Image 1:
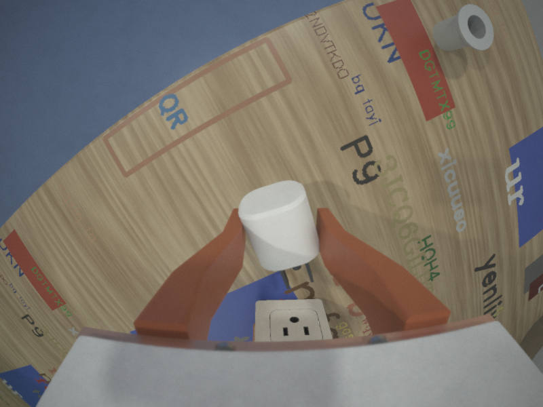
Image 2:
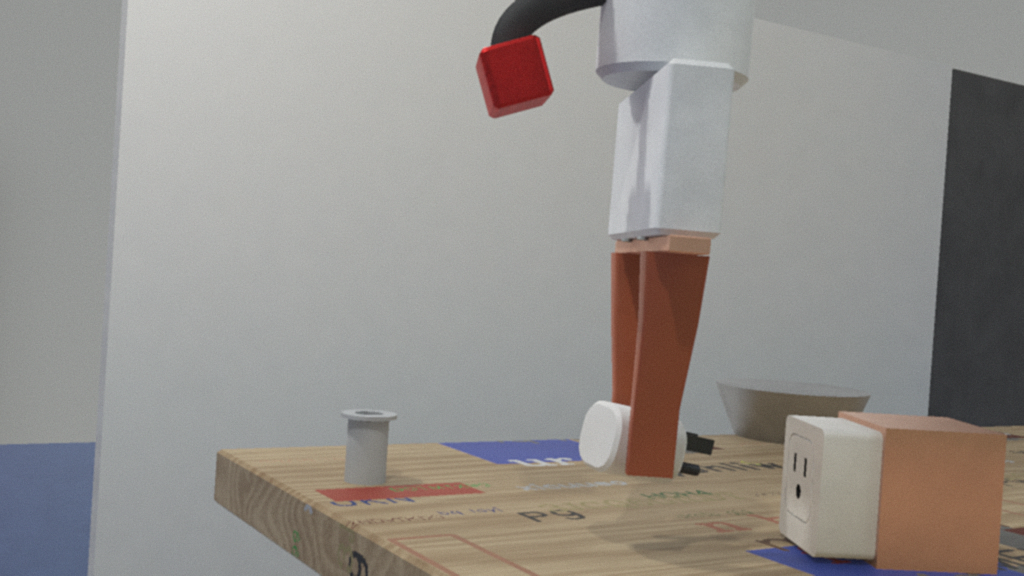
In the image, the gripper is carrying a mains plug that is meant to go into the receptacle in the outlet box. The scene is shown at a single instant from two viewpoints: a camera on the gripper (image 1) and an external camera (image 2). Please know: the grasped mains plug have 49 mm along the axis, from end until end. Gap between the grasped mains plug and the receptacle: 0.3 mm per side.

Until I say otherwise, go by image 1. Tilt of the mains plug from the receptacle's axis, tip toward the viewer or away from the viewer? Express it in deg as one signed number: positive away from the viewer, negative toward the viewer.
+13
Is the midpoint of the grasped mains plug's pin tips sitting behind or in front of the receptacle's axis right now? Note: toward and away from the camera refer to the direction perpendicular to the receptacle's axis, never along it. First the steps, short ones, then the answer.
Image 1: tip at (298, 275), receptacle at (295, 325)
Image 2: tip at (701, 456), receptacle at (799, 477)
Let g be the gap along the axis, d the offset away from image 1's camera, and s the offset to the right in image 1
s ≈ 0.1 mm
In image 1 it looks 26.8 mm out along the axis: 0.74 g + 0.67 d = 26.8
In image 2 it looks -6.2 mm across the axis (down is positive): 0.95 d - 0.3 s = -6.2
Solving: g = 42.1 mm, d = -6.5 mm
Answer: in front
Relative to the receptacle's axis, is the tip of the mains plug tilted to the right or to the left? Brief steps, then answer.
Tip at (298, 275)
30 mm back along its center line: (282, 231)
If it were straight, that would be at (301, 222)
The difference has a component of 17.7 px to the left
At about 2.09 px/mm, that's 17.7 / 2.09 = 8.5 mm
Its rear end leans asin(8.5 / 30) = 16° that way, so its tip points to the right
Answer: right
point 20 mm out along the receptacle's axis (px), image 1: (296, 300)
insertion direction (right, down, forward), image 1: [0.00, 0.94, 0.33]
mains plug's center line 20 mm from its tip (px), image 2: (660, 448)
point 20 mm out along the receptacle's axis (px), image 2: (752, 474)
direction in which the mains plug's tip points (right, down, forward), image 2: [0.89, 0.23, 0.38]
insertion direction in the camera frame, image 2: [1.00, 0.06, 0.08]
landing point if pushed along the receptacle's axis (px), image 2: (800, 462)
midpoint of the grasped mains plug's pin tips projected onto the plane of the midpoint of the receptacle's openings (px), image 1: (294, 332)
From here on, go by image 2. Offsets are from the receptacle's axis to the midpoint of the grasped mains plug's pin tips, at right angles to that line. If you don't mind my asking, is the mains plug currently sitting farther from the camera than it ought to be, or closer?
closer
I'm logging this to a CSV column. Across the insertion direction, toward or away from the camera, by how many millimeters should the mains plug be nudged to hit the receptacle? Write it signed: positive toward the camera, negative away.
-1.8
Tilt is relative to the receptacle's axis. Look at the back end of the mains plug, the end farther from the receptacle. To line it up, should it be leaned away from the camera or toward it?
Away
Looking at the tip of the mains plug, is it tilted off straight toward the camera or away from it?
Away
